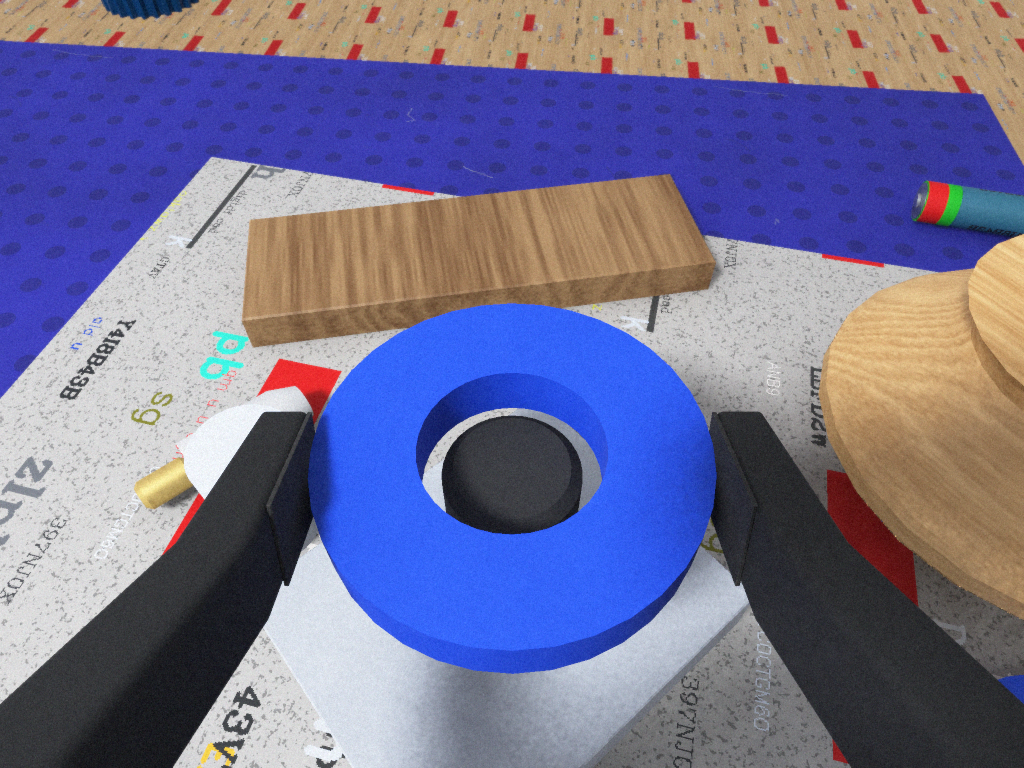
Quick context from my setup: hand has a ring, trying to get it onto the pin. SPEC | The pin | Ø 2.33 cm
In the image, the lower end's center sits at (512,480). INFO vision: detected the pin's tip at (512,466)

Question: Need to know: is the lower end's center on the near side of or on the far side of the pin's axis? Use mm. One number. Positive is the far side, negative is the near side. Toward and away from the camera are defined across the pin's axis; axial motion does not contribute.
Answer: -4
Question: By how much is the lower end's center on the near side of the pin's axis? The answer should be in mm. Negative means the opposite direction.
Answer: 4
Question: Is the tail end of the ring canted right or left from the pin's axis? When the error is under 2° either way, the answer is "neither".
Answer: neither
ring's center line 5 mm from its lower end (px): (512,462)
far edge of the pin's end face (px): (512,418)
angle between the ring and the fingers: 69°
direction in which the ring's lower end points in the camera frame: [0.01, 0.62, 0.78]
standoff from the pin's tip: 2 mm
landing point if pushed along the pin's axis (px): (512,486)
